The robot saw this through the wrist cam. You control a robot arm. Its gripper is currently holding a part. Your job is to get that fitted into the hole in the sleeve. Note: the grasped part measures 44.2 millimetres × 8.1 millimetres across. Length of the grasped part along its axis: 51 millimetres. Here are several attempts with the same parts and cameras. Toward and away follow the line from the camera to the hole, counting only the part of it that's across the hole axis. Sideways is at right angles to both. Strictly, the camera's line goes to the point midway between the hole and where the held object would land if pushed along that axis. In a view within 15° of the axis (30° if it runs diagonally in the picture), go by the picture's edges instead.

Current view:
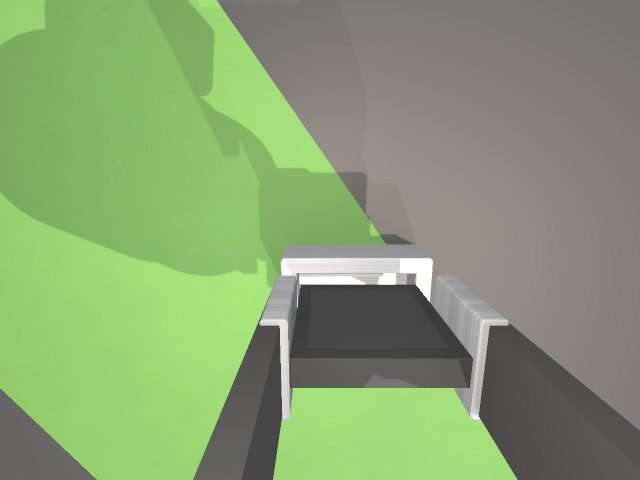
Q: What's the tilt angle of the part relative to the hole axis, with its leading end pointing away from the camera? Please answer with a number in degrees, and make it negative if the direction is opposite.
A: 0
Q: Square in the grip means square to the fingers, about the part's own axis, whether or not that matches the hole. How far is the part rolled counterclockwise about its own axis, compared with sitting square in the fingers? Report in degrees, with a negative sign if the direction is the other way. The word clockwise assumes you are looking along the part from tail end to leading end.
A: 0
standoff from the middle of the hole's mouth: 7.0 mm

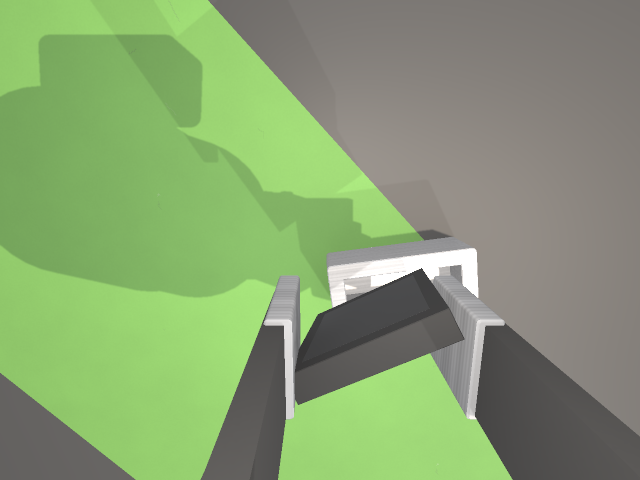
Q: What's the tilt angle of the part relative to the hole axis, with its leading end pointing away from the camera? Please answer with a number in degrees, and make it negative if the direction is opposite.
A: 10
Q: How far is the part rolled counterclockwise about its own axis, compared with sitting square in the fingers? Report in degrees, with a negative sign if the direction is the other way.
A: 27
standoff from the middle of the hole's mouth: 9.7 mm

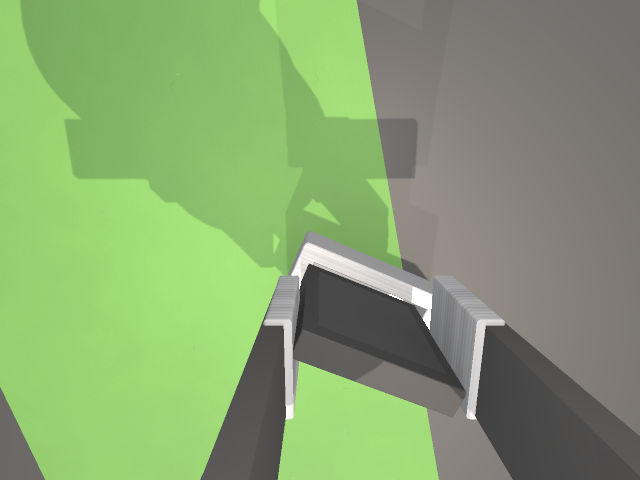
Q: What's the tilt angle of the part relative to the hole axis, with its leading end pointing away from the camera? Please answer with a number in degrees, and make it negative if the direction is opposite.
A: -1
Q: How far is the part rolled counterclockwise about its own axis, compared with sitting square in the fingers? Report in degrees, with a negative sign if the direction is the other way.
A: -23
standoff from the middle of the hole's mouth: 0.3 mm

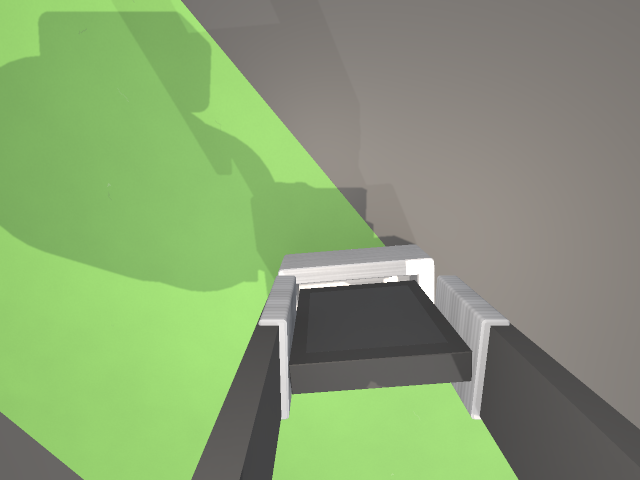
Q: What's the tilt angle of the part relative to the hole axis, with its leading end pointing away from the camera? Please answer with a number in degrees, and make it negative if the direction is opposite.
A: 0
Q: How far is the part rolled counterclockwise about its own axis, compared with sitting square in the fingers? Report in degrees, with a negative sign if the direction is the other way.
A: 5
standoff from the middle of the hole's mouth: 2.9 mm
